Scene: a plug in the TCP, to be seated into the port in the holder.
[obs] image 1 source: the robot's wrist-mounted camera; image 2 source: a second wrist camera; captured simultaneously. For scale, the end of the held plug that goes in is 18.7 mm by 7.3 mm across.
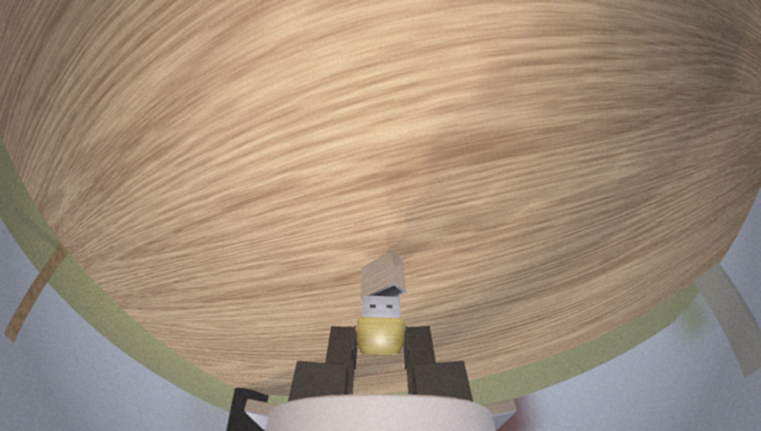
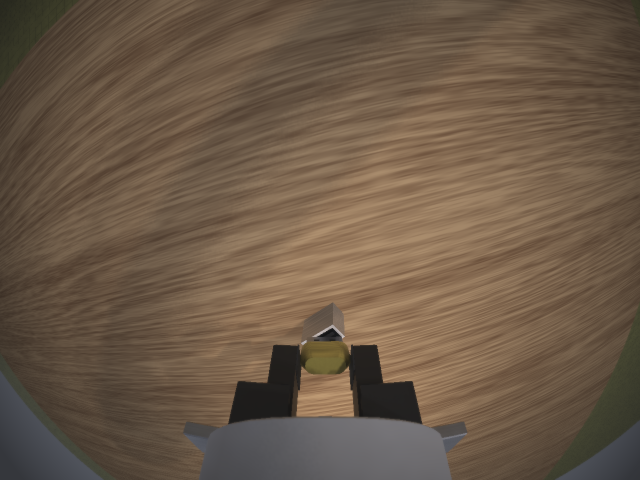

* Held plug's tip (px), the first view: (381, 297)
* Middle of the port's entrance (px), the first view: (383, 295)
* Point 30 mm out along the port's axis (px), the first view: (385, 347)
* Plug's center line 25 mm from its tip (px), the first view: (380, 345)
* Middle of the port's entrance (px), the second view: (322, 340)
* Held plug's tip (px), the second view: (324, 342)
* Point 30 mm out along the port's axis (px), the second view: (320, 380)
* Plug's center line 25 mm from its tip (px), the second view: (325, 362)
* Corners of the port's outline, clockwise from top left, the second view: (304, 343), (332, 327), (341, 336), (313, 351)
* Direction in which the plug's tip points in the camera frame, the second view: [-0.02, 0.02, 1.00]
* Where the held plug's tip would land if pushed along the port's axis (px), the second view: (324, 340)
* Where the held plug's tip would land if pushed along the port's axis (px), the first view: (381, 295)

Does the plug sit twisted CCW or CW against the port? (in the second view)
It sits twisted 38° CW.

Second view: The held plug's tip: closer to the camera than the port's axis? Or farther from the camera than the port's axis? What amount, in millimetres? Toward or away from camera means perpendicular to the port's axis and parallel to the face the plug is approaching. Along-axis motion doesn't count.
0 mm

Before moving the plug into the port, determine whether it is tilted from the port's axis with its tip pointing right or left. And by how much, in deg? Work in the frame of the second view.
Left, 2°

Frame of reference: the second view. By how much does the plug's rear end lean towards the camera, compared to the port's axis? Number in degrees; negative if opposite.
19

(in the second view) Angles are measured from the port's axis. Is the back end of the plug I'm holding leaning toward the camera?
Yes.
